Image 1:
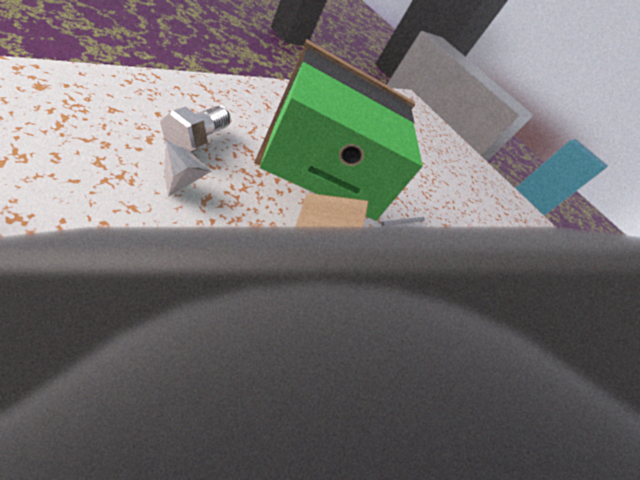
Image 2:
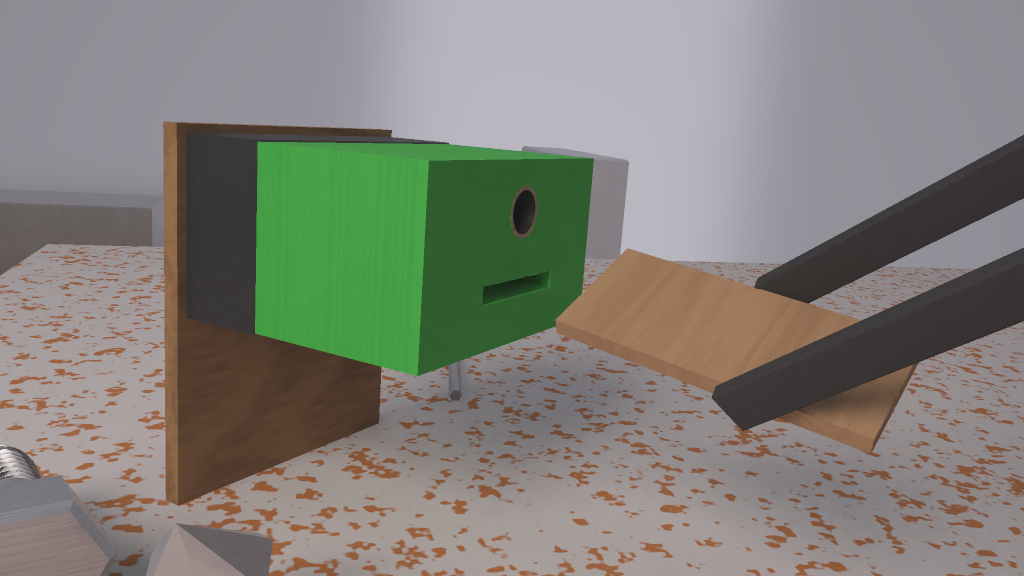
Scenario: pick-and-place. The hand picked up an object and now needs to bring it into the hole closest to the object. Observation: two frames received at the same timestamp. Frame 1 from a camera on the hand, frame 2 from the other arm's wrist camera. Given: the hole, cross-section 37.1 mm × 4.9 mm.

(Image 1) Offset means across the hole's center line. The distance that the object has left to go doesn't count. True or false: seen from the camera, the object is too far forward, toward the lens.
True

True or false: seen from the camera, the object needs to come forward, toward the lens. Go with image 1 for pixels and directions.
False

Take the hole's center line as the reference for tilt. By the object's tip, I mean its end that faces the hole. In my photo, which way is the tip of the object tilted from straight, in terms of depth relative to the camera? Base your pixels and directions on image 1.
Toward the camera

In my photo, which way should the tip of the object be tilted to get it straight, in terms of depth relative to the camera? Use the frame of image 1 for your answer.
Away from the camera

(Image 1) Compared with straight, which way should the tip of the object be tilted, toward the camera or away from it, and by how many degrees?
Away from the camera, 5.1°

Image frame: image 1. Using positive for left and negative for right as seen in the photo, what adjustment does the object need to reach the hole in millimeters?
+2 mm

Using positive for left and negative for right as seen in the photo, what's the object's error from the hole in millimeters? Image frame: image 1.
-2 mm

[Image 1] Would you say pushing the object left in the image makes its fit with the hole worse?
No

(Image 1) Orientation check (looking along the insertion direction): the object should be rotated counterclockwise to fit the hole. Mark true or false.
False

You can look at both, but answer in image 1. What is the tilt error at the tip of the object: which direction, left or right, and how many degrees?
Right, 6.5°
